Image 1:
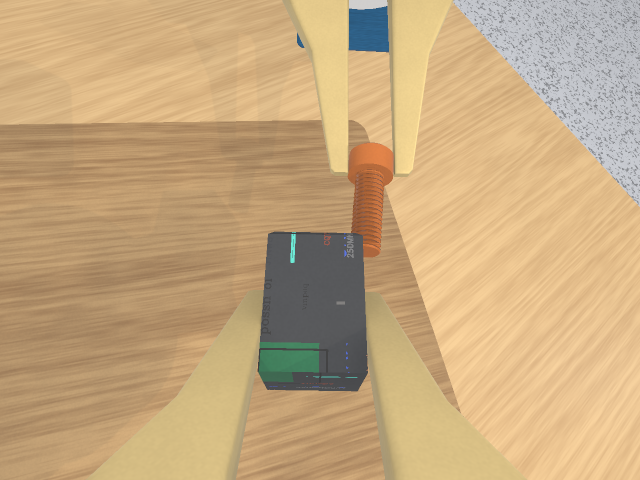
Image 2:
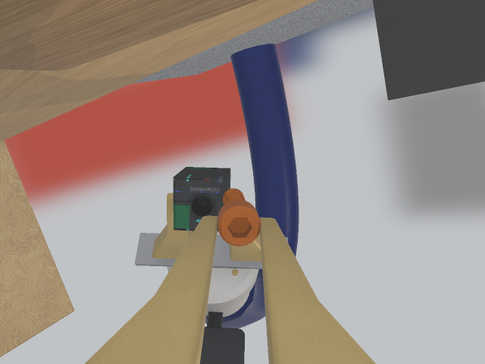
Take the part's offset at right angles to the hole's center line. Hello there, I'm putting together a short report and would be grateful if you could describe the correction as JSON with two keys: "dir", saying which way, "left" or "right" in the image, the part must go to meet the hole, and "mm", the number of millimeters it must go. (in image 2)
{"dir": "left", "mm": 15}

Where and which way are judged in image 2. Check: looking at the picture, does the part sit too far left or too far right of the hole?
Too far right

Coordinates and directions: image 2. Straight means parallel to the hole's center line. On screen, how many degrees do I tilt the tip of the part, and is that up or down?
4°, down

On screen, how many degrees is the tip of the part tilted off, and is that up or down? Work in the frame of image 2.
4°, up

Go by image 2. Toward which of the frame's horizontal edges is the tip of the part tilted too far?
Toward the top edge

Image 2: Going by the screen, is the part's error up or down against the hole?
The error is up on the screen.

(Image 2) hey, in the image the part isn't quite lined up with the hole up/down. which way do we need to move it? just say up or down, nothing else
down

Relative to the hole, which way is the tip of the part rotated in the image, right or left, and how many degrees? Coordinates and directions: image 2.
Left, 5 degrees

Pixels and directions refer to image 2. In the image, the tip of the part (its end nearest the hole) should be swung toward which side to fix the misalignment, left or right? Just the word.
right

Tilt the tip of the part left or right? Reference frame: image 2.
Right
